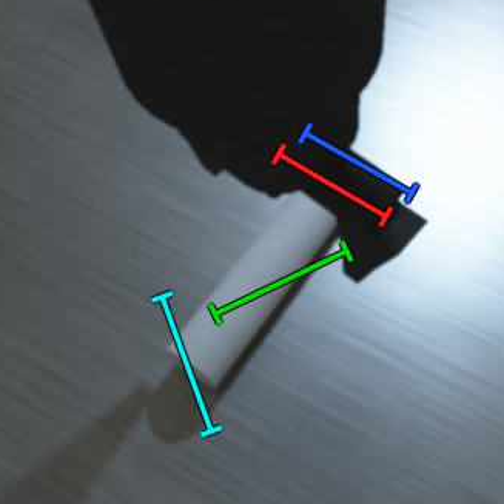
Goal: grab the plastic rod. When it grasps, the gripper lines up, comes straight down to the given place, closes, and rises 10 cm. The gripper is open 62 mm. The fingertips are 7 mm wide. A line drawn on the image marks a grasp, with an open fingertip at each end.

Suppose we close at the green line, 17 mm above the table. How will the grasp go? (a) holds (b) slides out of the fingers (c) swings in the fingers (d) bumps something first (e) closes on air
d
